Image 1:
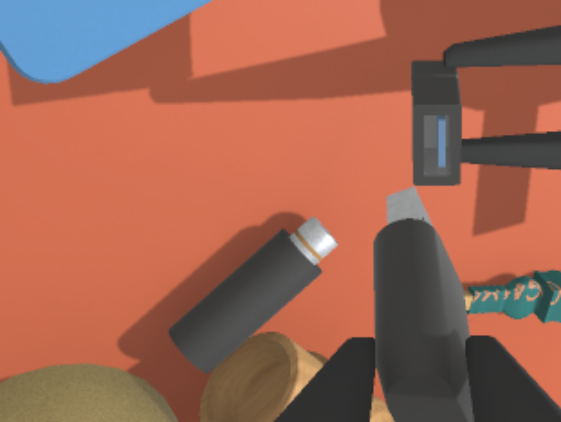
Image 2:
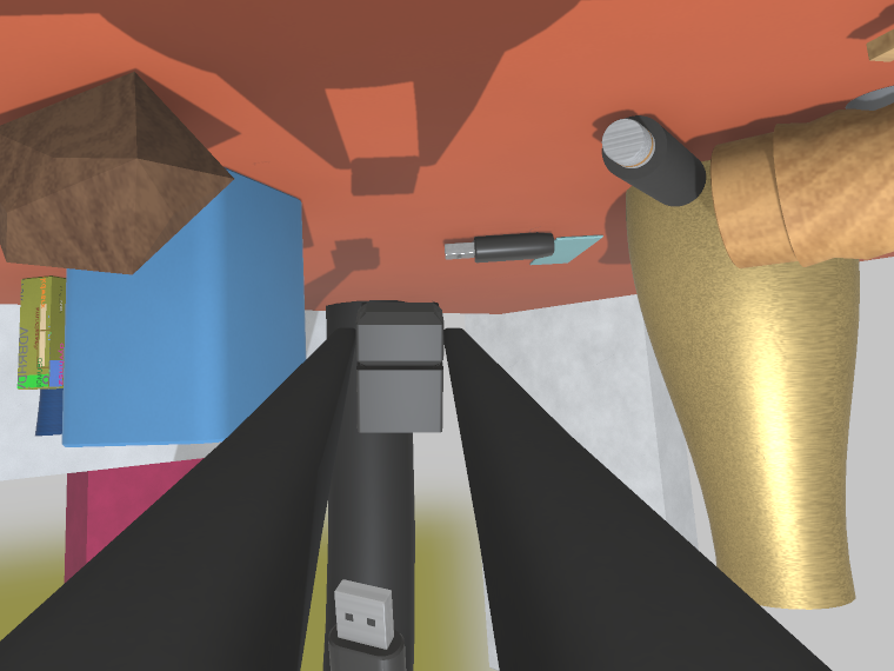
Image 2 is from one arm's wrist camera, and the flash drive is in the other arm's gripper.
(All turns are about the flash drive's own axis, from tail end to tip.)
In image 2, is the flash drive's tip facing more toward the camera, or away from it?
toward

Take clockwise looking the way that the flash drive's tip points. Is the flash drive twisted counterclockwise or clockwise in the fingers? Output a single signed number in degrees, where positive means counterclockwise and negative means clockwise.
21

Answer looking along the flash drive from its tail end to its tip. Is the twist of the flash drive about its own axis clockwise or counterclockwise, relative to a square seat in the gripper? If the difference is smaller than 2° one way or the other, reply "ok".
counterclockwise

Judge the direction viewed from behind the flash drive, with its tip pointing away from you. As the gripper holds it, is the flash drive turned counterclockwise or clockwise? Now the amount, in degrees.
counterclockwise, 21°
